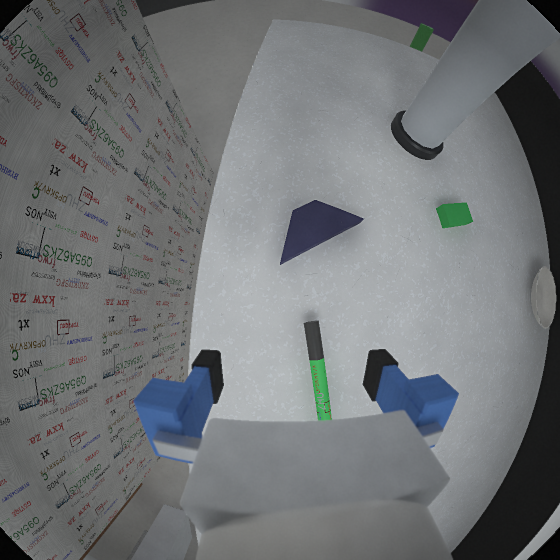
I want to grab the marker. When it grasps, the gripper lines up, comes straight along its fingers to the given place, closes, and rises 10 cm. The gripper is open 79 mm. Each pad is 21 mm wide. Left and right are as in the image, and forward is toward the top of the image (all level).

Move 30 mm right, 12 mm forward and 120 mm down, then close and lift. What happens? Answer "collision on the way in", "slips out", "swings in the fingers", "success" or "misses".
success
